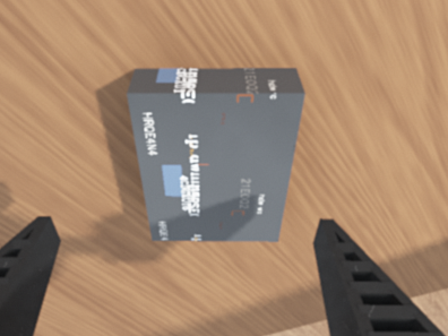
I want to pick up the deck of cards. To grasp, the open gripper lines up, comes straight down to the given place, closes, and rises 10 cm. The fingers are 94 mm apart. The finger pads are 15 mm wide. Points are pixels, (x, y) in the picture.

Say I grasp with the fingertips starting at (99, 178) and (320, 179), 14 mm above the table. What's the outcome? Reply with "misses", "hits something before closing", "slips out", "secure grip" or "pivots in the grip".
secure grip
